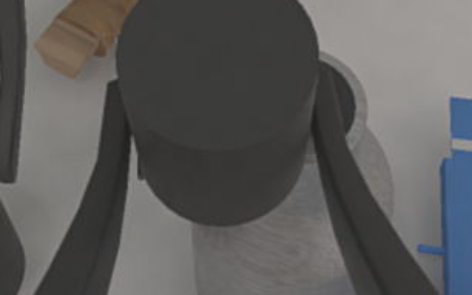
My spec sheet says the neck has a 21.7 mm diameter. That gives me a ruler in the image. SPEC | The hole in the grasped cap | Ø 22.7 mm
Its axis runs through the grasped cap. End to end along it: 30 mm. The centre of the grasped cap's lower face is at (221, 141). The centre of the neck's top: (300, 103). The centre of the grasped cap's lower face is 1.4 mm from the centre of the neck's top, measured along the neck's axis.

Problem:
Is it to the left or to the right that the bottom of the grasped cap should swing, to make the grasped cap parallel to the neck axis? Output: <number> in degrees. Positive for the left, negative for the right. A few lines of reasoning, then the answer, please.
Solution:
Bottom at (221, 141)
20 mm back along its center line: (219, 85)
If it were straight, that would be at (221, 74)
The difference has a component of 1.0 px to the left
At about 7.29 px/mm, that's 1.0 / 7.29 = 0.1 mm
Its upper end leans asin(0.1 / 20) = 0° that way
=> 0

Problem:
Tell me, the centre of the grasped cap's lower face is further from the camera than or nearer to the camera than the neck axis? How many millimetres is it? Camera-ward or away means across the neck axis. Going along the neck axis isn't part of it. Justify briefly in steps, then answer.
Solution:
Bottom at (221, 141), neck at (300, 103)
Gap along the axis ≈ 1.4 mm
Pushed straight on, it lands at (222, 146)
Its miss has a component of 48.4 px nearer to the camera
Scale that way ≈ 5.76 px/mm
Offset = 48.4 / 5.76 = 8.4 mm
=> Nearer, 8.4 mm

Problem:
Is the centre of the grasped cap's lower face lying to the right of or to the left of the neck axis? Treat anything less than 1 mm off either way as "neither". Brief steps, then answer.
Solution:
Bottom at (221, 141), neck at (300, 103)
Gap along the axis ≈ 1.4 mm
Pushed straight on, it lands at (222, 146)
Its miss has a component of 76.1 px to the left
Scale that way ≈ 6.31 px/mm
Offset = 76.1 / 6.31 = 12.1 mm
=> Left

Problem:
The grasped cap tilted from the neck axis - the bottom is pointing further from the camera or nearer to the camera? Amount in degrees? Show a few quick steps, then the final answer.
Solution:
If it were straight, the grasped cap would be seen about 26° from end-on
It's seen about 22° from end-on
Its upper end leans 26 - 22 = 4° nearer to the camera, so its bottom points further from the camera
=> Further, 4 degrees

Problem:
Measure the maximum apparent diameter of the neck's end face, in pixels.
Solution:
130 px

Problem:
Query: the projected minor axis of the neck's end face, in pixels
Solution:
114 px

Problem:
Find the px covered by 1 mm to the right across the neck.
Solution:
6.2

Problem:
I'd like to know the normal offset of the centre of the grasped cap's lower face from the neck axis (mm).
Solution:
14.7 mm
